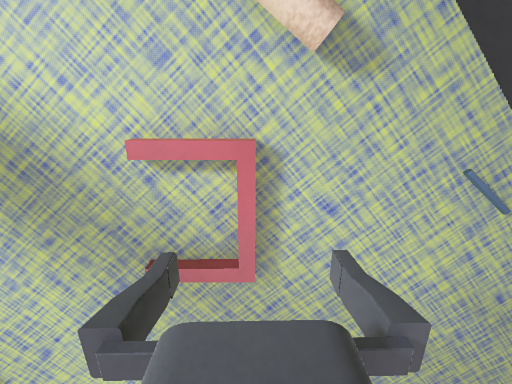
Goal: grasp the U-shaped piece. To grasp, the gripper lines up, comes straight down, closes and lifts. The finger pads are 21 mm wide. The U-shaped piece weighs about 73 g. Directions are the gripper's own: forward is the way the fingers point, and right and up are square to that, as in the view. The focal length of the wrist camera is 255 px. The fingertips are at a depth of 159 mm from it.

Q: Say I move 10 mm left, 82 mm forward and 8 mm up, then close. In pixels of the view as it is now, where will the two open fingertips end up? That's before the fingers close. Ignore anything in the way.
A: (191, 206) and (294, 204)

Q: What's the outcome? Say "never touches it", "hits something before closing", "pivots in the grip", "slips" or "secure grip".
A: secure grip
